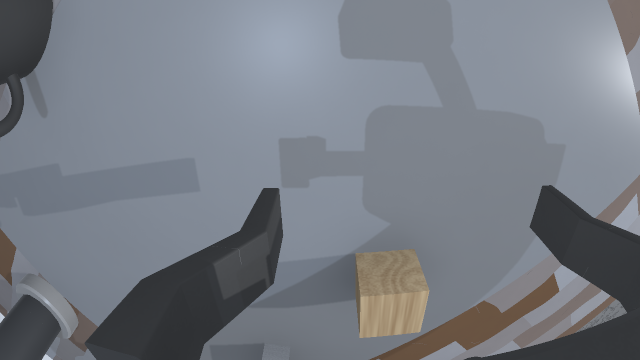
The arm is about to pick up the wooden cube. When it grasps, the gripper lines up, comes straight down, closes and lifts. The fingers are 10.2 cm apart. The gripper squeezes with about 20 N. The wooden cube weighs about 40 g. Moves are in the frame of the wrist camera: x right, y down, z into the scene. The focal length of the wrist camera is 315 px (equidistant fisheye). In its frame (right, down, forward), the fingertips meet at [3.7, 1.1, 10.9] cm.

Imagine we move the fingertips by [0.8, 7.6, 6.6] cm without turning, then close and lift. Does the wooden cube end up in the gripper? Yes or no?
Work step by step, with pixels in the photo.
Open fingertips: [310, 325] and [470, 315]
Their height above the table: 4.4 cm
Way in: clear.
Between the pads: nothing. They close 0.4 cm short of it.
Answer: No
